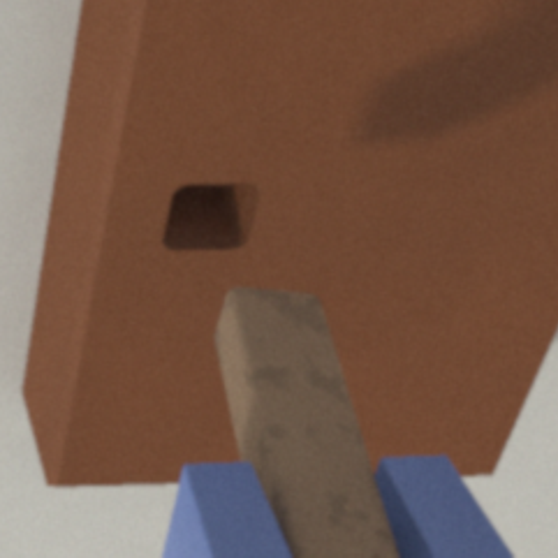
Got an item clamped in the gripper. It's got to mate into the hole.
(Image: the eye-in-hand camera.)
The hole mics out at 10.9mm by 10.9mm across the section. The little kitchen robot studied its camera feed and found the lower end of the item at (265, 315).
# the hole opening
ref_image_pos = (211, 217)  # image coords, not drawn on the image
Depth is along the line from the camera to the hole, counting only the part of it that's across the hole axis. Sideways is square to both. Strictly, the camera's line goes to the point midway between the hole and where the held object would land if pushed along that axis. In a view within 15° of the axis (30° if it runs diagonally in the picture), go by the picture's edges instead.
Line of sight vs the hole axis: 47.9°
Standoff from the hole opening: 18 mm
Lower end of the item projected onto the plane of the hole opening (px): (205, 198)
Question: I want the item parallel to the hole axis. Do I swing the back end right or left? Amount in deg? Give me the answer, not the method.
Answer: Right, 10.4°
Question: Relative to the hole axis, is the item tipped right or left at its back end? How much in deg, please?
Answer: Left, 10.4°
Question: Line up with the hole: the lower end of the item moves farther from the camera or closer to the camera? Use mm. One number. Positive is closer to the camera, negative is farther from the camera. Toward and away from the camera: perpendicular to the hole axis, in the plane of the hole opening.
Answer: -3
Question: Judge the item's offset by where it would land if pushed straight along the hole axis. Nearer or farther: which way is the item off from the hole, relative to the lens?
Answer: Nearer
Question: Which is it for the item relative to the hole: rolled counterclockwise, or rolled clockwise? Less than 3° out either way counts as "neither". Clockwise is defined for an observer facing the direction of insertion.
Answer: neither
